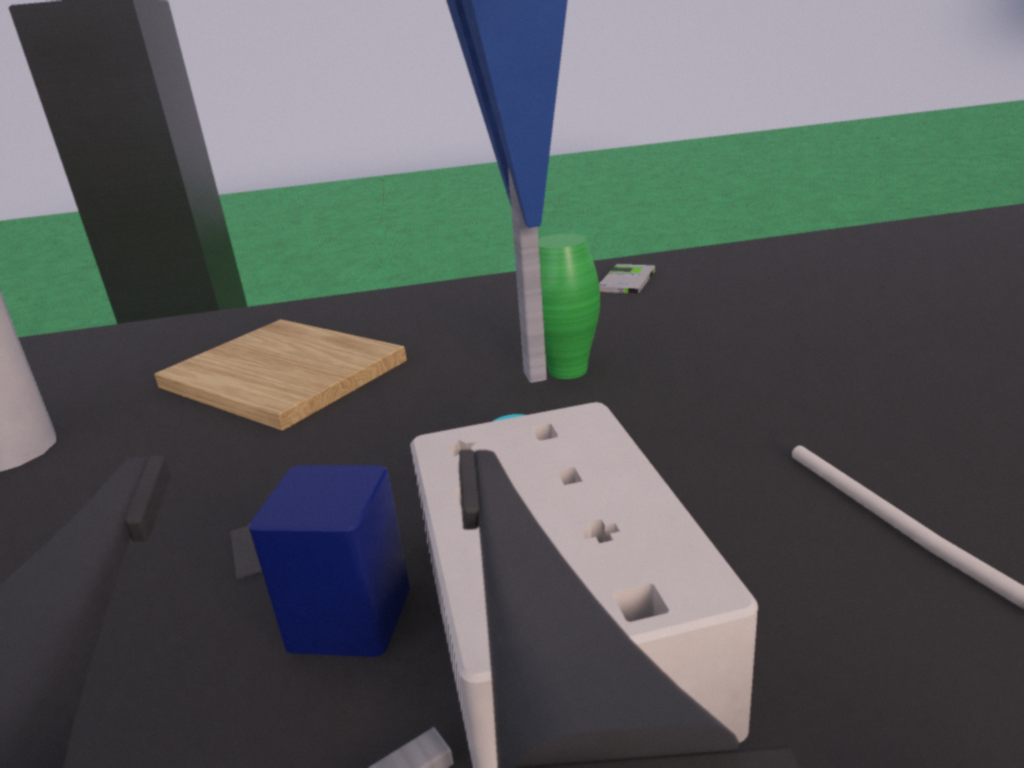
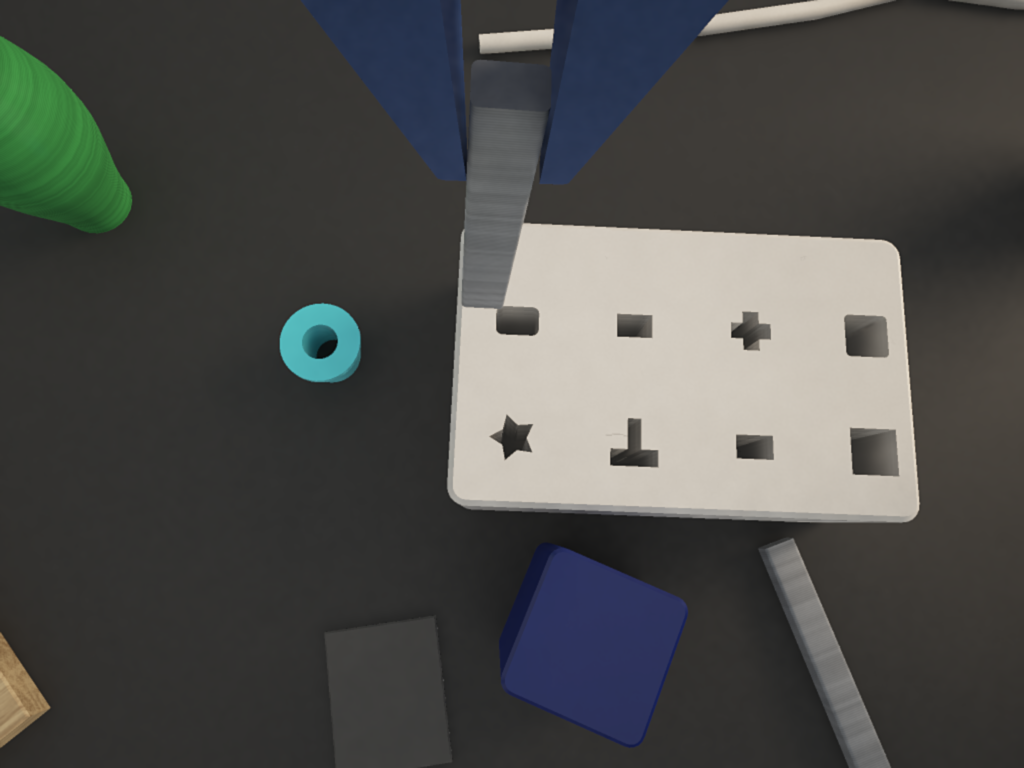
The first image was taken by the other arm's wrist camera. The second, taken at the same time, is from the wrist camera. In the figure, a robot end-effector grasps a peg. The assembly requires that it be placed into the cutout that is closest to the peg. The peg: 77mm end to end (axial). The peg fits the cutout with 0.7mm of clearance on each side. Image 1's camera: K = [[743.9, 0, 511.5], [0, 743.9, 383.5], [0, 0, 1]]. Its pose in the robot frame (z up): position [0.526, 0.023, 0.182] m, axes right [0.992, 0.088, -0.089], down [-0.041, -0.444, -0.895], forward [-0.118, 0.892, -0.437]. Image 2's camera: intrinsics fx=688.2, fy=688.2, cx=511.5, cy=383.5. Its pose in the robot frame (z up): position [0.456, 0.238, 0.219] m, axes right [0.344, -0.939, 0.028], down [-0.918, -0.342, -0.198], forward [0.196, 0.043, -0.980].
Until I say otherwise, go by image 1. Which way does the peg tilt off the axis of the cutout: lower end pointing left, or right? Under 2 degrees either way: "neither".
neither
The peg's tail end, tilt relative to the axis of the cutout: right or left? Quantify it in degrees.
right, 1 degree
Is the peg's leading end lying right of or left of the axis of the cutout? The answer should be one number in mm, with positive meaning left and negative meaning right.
1.7
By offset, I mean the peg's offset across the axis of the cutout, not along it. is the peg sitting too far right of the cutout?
no
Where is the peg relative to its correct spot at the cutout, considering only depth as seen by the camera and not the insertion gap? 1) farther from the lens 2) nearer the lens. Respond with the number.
1
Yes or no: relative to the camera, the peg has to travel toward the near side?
Yes
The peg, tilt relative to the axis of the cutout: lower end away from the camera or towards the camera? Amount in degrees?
away, 3 degrees
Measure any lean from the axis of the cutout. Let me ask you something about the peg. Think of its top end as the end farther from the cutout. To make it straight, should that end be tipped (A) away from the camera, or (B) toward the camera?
A
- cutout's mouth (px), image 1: (544, 431)
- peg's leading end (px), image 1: (535, 374)
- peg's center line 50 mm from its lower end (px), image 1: (525, 237)
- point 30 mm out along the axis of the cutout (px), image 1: (538, 353)
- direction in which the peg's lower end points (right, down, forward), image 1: [0.08, 0.87, 0.49]
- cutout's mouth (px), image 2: (517, 320)
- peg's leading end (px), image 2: (482, 295)
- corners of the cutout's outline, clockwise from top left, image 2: (496, 305), (539, 307), (538, 336), (495, 334)
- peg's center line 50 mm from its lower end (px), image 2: (496, 192)
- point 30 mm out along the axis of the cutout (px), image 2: (522, 279)
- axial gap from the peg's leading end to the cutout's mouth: 18.4 mm
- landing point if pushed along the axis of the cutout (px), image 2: (483, 318)
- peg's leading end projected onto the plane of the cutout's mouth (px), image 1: (538, 420)
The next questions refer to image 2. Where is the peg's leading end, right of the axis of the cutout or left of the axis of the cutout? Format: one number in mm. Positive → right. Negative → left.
-8.6
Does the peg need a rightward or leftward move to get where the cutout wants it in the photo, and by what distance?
Rightward, 8.6 mm
